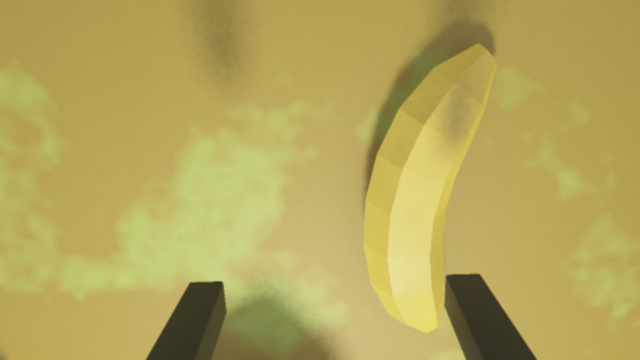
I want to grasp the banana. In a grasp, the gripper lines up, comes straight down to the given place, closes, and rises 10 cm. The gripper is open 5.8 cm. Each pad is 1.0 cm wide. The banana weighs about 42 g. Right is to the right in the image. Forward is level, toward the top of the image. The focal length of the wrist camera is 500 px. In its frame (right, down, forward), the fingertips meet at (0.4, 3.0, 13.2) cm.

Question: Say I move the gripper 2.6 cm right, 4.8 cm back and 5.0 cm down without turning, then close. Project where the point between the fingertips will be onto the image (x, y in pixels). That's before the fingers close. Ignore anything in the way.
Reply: (397, 333)

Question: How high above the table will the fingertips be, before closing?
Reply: 1.0 cm

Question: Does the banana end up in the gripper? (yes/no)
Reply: no

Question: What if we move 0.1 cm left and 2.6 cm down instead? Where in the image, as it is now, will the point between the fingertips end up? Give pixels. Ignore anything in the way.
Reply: (328, 249)
